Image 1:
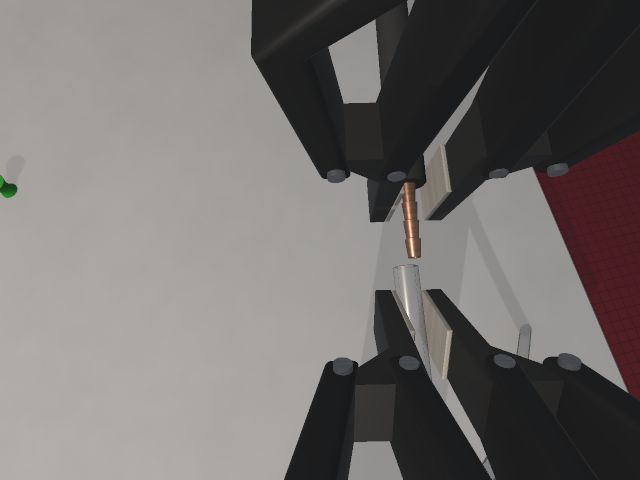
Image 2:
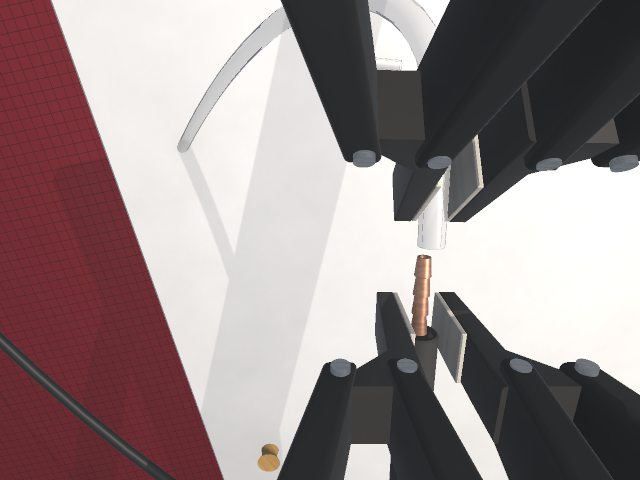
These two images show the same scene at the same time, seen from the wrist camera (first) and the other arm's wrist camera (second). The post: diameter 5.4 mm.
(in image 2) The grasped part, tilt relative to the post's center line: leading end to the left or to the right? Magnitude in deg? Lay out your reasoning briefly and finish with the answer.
Leading end at (431, 246)
10 mm back along its center line: (432, 215)
If it were straight, that would be at (433, 215)
The difference has a component of 1.0 px to the left
At about 3.38 px/mm, that's 1.0 / 3.38 = 0.3 mm
Its back end leans asin(0.3 / 10) = 2° that way, so its leading end points to the right
Answer: right, 2°
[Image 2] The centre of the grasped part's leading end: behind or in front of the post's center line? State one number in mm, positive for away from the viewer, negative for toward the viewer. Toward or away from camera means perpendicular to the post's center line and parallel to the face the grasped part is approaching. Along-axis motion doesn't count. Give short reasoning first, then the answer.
Image 2: leading end at (431, 246), post at (424, 256)
Image 1: leading end at (405, 266), post at (414, 257)
Let g be the gap along the axis, d the offset away from image 2's camera, and s the offset to the right in image 2
s ≈ 1.9 mm
In image 2 it looks 3.4 mm out along the axis: 0.95 g + 0.3 d = 3.4
In image 1 it looks -3.3 mm across the axis (right is positive): -0.53 d - 0.85 s = -3.3
Solving: g = 2.6 mm, d = 3.2 mm
Answer: 3.2
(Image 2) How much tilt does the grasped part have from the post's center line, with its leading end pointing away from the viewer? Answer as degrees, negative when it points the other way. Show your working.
Leading end at (431, 246)
10 mm back along its center line: (432, 215)
If it were straight, that would be at (433, 215)
The difference has a component of 0.0 px away from the viewer
At about 0.64 px/mm, that's 0.0 / 0.64 = 0.0 mm
Its back end leans asin(0.0 / 10) = 0° that way
Answer: 0
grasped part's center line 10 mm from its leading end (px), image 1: (408, 295)
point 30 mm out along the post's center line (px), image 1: (423, 350)
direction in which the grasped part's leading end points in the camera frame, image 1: [-0.06, -0.97, 0.22]
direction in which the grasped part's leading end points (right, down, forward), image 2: [0.03, 0.97, 0.26]
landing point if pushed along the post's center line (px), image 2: (430, 254)
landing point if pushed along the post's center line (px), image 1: (404, 259)
